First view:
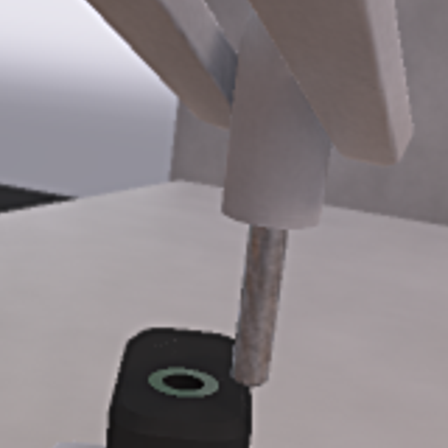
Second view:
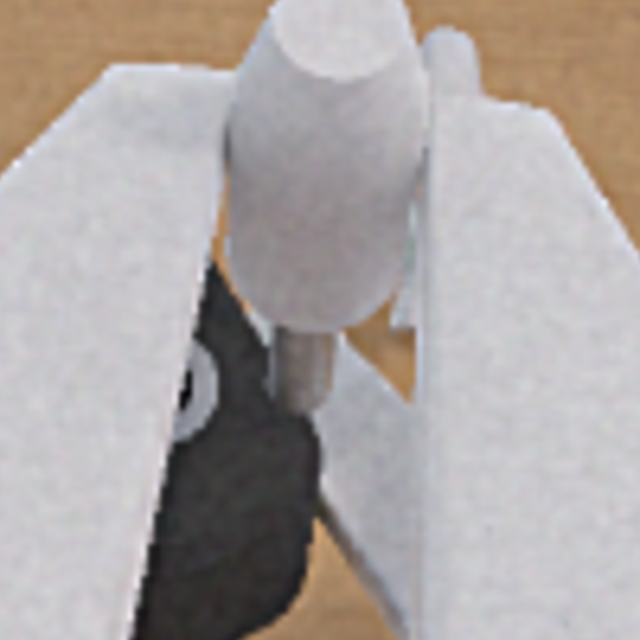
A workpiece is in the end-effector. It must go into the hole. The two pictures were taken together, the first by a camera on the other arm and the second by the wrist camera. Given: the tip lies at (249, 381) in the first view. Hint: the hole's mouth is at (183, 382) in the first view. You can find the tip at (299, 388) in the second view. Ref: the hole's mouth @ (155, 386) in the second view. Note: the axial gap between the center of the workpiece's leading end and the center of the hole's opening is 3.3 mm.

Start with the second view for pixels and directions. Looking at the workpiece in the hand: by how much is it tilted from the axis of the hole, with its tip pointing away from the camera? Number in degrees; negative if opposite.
0.0
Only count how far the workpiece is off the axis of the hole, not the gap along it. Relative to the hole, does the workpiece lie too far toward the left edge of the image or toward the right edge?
It lies too far toward the right edge.
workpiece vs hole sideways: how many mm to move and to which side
9 mm, left
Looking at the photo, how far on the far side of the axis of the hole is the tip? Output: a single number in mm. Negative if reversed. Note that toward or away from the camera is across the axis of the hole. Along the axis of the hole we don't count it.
-1
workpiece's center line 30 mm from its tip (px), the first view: (286, 92)
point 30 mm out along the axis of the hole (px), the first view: (211, 110)
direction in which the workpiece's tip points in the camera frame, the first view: [-0.11, 0.92, 0.38]
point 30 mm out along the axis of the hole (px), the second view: (154, 145)
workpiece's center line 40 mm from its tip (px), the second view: (338, 35)
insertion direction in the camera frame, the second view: [-0.09, 0.57, 0.82]
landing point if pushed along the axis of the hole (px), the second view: (296, 410)
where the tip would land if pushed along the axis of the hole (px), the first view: (245, 410)
